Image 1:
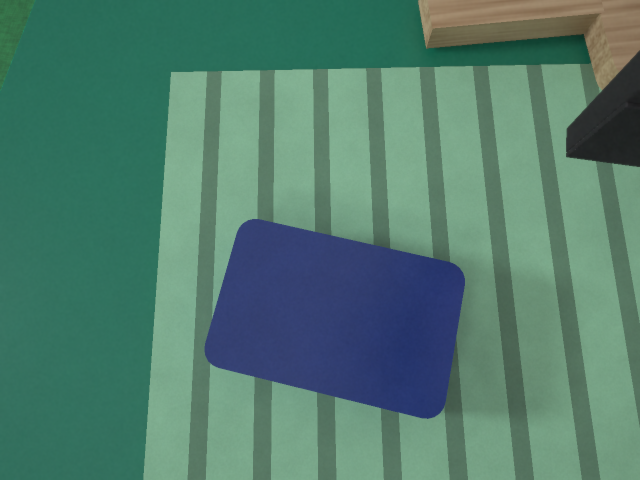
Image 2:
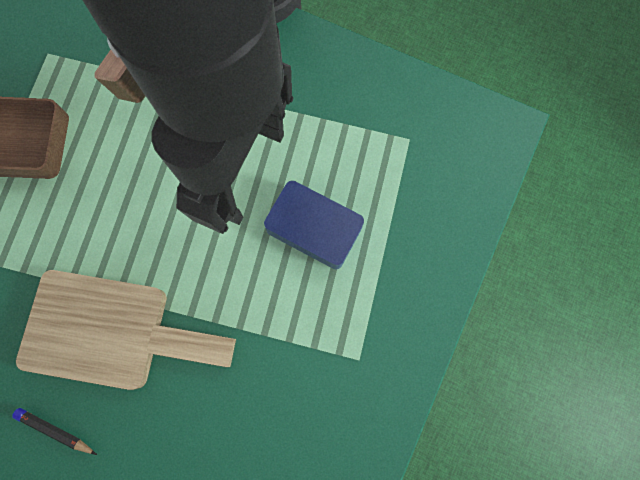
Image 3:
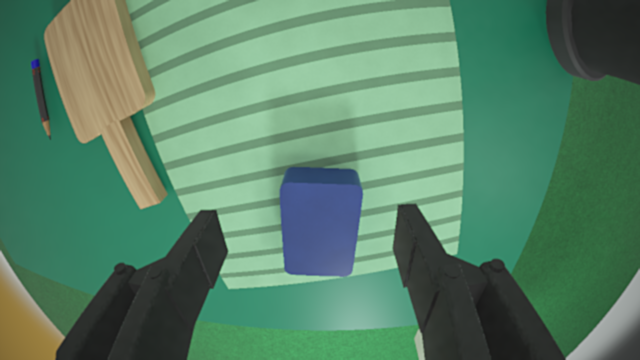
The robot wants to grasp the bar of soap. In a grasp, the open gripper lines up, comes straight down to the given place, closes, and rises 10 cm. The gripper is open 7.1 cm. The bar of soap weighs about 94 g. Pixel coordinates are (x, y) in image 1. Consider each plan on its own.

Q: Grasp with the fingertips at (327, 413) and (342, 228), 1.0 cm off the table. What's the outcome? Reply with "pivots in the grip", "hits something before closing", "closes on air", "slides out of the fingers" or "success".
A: success

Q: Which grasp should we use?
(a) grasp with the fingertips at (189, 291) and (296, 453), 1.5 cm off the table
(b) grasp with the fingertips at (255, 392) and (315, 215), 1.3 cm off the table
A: (b)

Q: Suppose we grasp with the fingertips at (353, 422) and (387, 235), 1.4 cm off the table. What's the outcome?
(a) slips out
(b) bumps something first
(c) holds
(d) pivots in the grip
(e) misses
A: c

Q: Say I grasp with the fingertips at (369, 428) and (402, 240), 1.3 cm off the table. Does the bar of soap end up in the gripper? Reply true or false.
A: true

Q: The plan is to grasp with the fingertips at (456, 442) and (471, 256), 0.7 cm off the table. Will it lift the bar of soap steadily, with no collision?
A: No

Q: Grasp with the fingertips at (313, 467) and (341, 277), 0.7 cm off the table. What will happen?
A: A finger hits the bar of soap on the way in.

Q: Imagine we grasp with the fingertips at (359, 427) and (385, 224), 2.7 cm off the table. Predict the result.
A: The fingers miss it, and close on air.

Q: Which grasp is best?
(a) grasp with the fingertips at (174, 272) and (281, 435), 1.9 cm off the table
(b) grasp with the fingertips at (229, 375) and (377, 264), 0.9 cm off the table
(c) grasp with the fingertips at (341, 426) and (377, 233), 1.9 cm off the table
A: (c)
